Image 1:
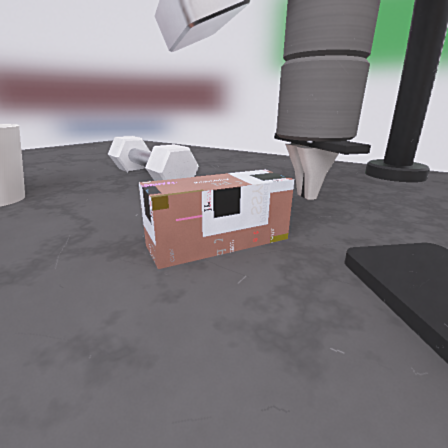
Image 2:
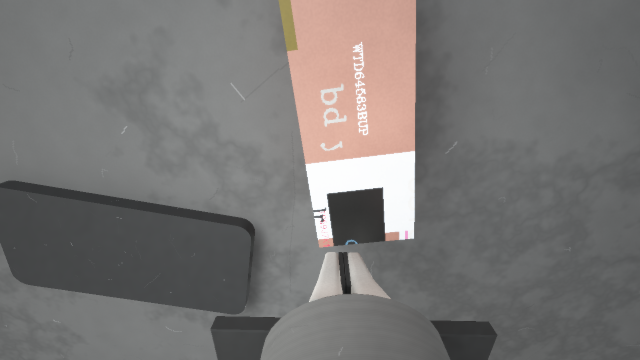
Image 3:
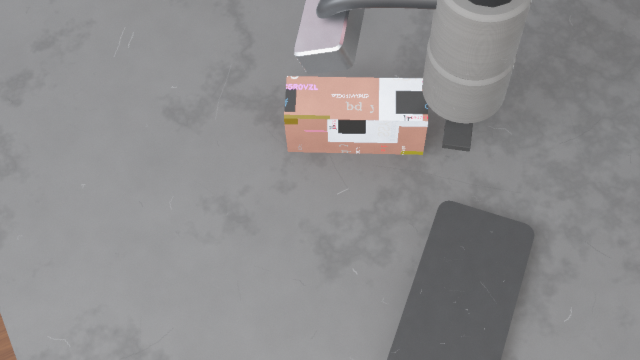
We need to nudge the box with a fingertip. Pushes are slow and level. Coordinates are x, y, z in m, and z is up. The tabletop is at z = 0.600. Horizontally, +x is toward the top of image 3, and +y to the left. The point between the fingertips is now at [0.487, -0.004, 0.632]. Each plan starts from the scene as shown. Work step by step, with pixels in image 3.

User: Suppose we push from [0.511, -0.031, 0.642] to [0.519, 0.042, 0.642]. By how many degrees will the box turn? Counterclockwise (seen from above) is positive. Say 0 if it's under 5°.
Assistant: Center of mass: [355, 116]
Path: [487, 93] to [396, 86]
Looking along the push, its line passes 0.021 m right of the center of mass.
Pushing on the right turns it counterclockwise.
Answer: 7

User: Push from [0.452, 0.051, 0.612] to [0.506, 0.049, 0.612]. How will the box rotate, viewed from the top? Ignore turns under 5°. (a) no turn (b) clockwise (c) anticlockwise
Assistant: Center of mass: [355, 116]
Path: [386, 176] to [386, 119]
Looking along the push, its line passes 0.025 m right of the center of mass.
Pushing on the right turns it counterclockwise.
Answer: c

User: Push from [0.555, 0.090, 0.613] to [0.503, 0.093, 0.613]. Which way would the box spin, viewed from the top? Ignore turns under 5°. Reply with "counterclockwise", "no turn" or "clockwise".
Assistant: Center of mass: [355, 116]
Path: [336, 71] to [334, 123]
Looking along the push, its line passes 0.018 m right of the center of mass.
Pushing on the right turns it counterclockwise.
Answer: counterclockwise

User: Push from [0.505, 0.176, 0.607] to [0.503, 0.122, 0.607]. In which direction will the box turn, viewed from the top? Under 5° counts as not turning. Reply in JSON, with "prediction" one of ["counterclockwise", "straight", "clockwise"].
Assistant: Center of mass: [355, 116]
Path: [235, 126] to [299, 127]
The line of the push goes through the center of mass.
That leaves almost no lever to turn it.
Answer: {"prediction": "straight"}
